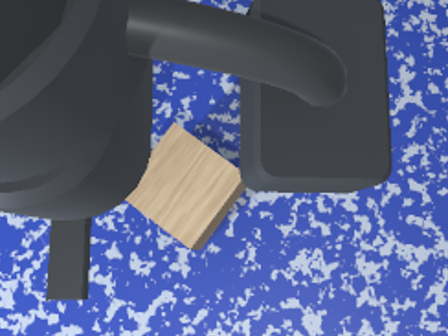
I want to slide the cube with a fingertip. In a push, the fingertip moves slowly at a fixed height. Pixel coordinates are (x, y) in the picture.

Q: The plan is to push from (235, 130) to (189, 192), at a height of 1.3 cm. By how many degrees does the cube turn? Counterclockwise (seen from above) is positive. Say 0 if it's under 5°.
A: 0
